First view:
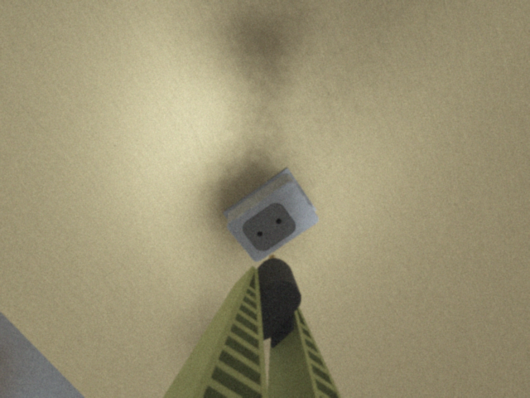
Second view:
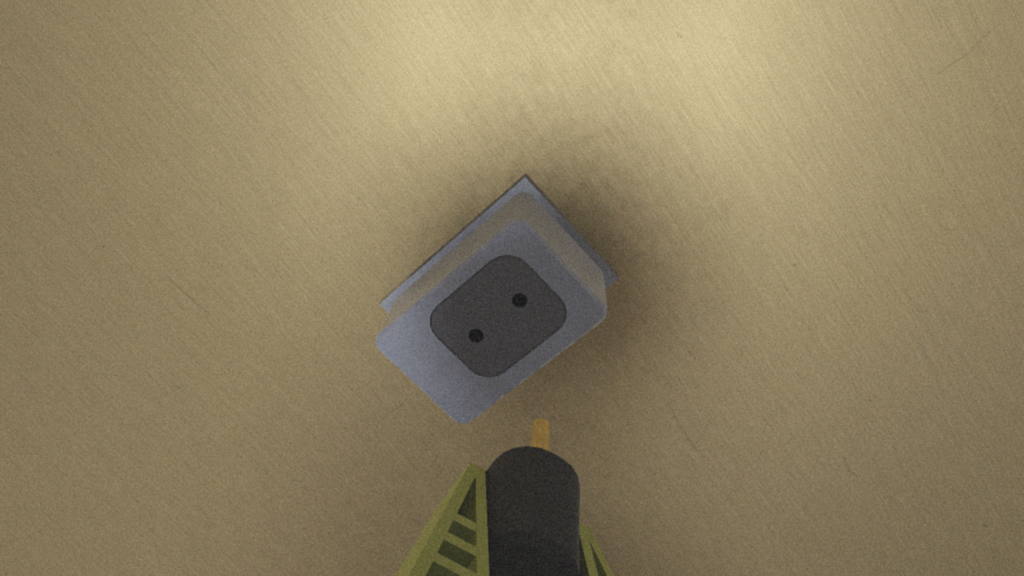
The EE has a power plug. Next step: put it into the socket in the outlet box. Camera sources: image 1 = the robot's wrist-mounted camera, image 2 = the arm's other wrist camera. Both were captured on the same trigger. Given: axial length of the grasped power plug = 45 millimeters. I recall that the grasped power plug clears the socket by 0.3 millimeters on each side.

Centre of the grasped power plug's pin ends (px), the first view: (261, 269)
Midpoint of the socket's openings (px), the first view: (269, 227)
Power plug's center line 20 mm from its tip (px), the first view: (265, 286)
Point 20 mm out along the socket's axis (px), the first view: (271, 237)
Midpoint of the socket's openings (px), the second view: (497, 318)
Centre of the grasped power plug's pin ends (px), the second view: (518, 451)
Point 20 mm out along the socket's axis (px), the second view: (491, 347)
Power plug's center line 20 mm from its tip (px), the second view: (511, 510)
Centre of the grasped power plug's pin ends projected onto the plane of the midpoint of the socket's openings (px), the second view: (532, 321)
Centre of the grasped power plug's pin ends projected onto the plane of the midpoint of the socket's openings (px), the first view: (256, 225)

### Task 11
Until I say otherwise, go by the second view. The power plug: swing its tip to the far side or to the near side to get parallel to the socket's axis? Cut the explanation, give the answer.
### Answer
Far side

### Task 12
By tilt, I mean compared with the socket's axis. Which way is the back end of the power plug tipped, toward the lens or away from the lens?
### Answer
Away from the lens

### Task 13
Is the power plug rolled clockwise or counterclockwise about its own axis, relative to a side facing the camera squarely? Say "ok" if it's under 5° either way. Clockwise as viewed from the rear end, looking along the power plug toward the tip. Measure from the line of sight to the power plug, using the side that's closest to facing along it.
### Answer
Clockwise

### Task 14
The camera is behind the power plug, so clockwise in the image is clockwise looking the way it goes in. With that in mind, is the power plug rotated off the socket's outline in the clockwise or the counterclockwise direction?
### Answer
It's rotated off in the counterclockwise direction.

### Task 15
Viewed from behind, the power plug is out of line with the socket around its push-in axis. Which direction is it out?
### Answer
Counterclockwise
